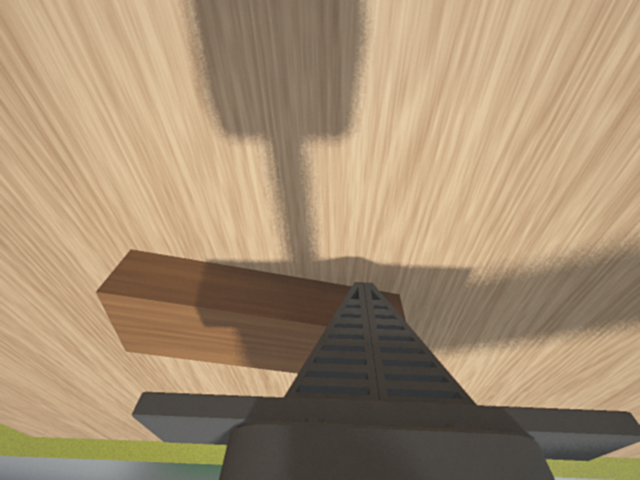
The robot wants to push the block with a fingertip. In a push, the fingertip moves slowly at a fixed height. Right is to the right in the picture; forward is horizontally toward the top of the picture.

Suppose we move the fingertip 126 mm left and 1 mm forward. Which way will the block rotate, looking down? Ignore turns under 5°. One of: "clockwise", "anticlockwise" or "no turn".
no turn

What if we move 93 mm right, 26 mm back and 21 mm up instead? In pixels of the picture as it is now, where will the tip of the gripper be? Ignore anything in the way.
[591, 378]

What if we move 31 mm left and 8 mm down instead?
[288, 272]

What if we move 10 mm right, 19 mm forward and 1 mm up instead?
[395, 259]

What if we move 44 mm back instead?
[353, 344]
